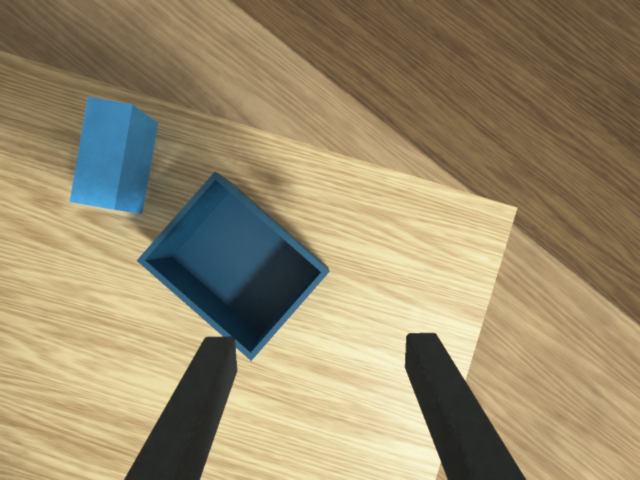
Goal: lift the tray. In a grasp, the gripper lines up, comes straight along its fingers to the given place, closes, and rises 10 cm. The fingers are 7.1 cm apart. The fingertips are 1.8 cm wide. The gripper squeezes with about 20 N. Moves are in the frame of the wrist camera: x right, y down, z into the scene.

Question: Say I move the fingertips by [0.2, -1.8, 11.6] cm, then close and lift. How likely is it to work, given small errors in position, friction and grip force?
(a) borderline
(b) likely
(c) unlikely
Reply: b
